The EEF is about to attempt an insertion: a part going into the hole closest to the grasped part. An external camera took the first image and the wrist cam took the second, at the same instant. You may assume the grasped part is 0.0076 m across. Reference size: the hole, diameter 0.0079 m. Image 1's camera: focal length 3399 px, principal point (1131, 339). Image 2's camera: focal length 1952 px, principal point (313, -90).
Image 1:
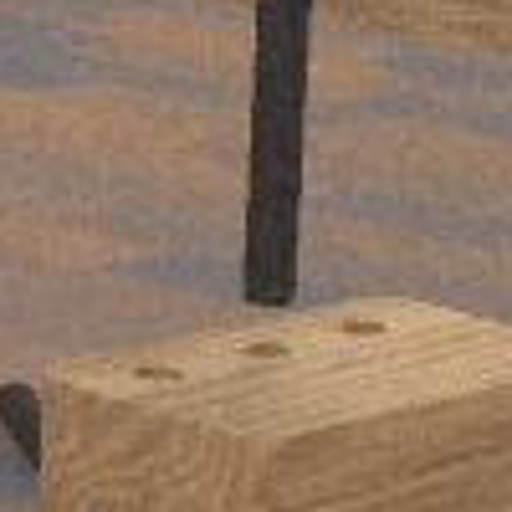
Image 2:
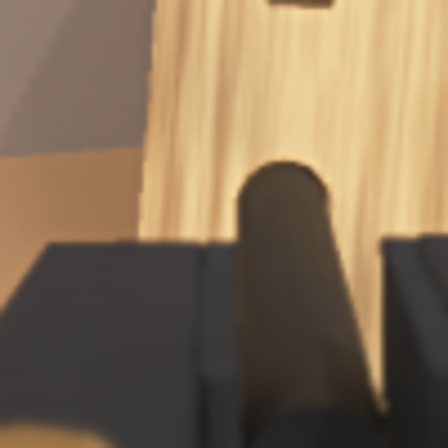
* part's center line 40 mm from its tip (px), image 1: (282, 31)
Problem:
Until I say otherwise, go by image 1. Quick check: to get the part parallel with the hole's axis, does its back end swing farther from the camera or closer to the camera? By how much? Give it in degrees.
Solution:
0°
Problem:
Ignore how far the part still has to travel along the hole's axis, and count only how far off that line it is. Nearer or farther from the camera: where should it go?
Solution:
nearer
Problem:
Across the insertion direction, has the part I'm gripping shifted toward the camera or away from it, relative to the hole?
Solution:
It has shifted away from the camera.
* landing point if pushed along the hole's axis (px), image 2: (278, 192)
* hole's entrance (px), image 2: (284, 205)
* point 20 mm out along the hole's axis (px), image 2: (292, 255)
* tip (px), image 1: (268, 300)
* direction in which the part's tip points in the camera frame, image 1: [-0.11, 0.96, 0.24]
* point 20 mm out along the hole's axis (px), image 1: (270, 217)
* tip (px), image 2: (280, 208)
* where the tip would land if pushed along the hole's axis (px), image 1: (266, 347)
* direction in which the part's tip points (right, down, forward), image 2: [-0.04, -0.04, 1.00]
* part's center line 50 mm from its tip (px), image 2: (304, 376)
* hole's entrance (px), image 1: (263, 349)
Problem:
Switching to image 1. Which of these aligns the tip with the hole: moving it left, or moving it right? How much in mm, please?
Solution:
0 mm
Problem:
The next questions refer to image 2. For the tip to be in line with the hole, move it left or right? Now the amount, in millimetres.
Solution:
right, 1 mm
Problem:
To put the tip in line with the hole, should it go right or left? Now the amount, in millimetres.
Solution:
right, 1 mm
